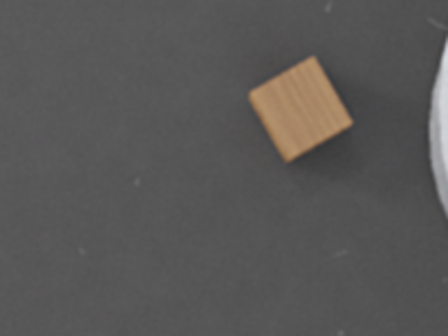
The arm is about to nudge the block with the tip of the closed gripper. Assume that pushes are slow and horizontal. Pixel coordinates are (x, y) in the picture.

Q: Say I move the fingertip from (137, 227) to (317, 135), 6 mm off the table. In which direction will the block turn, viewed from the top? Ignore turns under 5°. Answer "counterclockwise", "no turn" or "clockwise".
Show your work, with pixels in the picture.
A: In the picture, it goes mostly right.
The center of mass is at (299, 110).
The push's line passes below the center of mass.
Pushing right, below the center of mass, turns it counterclockwise.
Answer: counterclockwise
